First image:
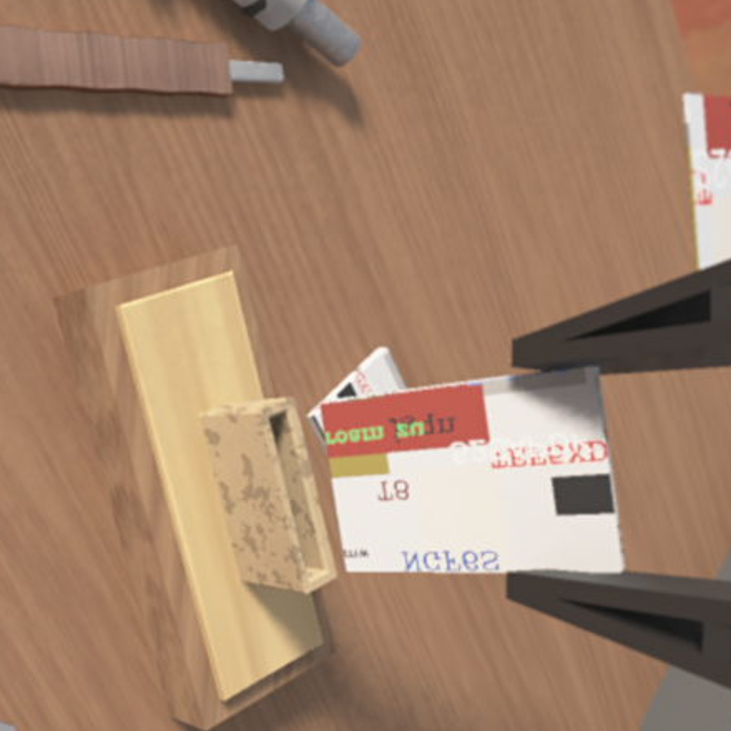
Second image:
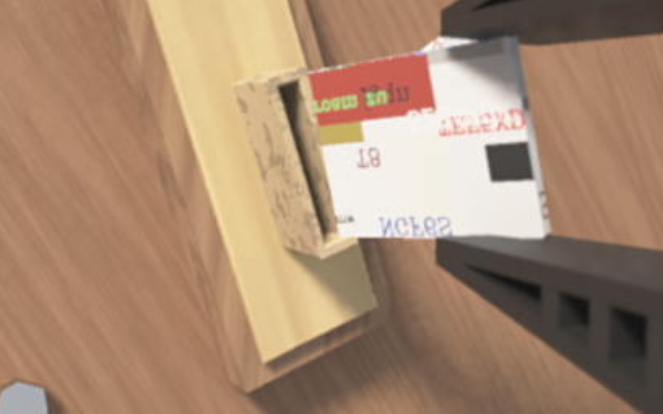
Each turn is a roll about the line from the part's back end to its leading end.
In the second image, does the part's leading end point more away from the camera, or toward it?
away
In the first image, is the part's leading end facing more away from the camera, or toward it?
away
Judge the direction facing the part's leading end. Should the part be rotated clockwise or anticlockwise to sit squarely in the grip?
anticlockwise
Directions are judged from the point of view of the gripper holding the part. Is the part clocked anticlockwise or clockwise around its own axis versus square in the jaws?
anticlockwise
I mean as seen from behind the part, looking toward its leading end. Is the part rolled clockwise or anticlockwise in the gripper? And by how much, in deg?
12° anticlockwise
